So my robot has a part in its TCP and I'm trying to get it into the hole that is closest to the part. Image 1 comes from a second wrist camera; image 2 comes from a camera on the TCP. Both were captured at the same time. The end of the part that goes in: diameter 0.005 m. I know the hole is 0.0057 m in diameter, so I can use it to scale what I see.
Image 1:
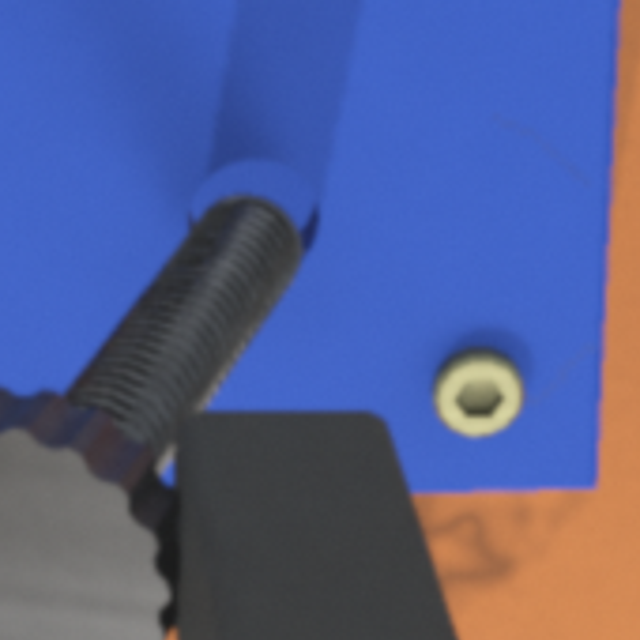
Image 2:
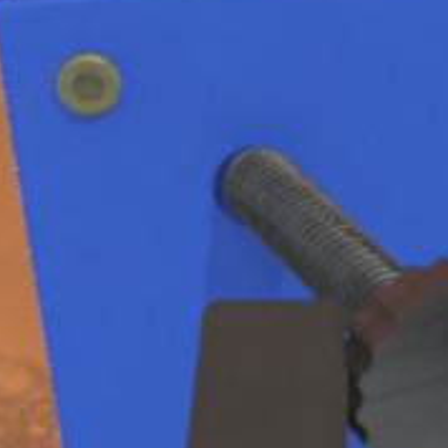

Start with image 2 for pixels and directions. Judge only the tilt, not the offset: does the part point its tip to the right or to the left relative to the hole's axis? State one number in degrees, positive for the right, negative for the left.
-18
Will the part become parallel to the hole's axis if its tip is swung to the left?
no
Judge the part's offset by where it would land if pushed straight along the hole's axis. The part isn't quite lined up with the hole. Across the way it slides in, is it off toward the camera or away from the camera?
toward
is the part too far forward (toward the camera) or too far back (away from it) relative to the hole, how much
too far forward, 1 mm
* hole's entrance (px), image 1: [253, 220]
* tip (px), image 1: [250, 244]
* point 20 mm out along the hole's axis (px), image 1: [268, 429]
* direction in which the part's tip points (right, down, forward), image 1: [0.38, -0.48, 0.79]
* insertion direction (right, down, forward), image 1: [0.08, -0.50, 0.86]
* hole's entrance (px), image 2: [255, 187]
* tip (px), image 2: [258, 181]
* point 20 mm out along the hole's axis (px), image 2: [272, 326]
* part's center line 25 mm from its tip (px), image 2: [417, 340]
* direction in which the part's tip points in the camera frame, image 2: [-0.38, -0.45, 0.81]
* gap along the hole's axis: 1 mm
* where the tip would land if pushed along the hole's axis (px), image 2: [257, 176]
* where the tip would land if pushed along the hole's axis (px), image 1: [249, 237]
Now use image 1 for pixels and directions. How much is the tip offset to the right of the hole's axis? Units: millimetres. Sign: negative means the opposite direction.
0
